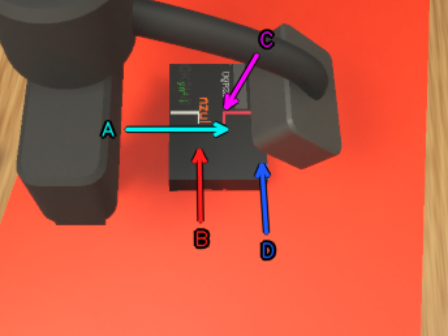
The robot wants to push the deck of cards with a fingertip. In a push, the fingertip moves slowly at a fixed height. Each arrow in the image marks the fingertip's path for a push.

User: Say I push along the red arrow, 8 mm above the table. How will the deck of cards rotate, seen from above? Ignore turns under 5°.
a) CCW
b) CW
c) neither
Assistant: b
